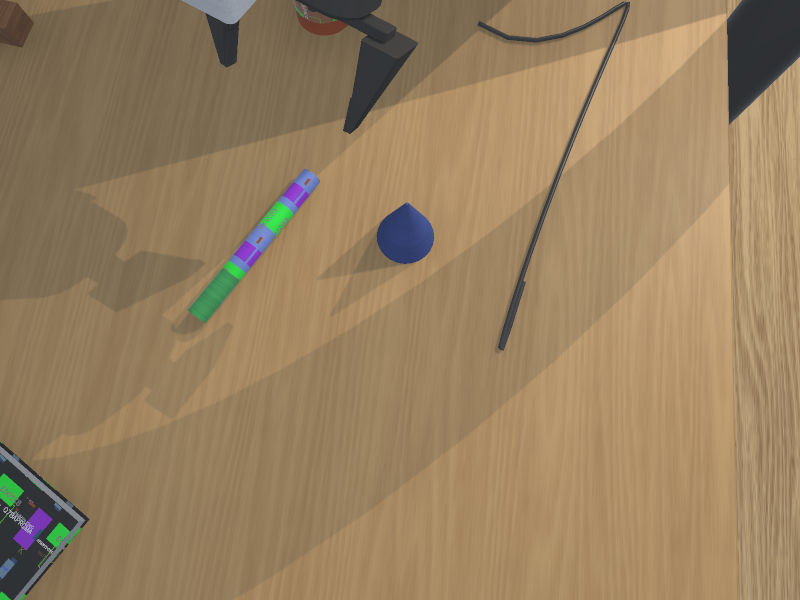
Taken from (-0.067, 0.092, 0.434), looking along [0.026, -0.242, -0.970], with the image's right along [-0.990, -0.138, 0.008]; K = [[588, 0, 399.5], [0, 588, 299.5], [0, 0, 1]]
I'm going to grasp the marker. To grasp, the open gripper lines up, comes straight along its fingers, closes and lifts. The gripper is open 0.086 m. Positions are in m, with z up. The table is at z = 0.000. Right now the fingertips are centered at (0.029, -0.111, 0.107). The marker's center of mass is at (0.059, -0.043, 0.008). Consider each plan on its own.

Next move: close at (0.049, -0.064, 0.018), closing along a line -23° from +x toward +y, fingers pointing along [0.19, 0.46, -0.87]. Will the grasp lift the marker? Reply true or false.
false

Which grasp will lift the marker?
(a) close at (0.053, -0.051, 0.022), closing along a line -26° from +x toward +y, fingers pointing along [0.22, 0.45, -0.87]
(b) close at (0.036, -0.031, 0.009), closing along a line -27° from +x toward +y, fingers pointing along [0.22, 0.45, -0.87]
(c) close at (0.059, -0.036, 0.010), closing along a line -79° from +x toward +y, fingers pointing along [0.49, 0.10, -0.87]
(b)

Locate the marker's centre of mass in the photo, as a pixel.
(255, 244)

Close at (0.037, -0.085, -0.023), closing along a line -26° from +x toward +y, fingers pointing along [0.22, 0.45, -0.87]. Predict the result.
A finger hits the table on the way in.

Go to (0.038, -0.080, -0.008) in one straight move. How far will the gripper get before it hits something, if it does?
About 0.109 m

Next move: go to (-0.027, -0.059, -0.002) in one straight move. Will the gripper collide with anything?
Yes.
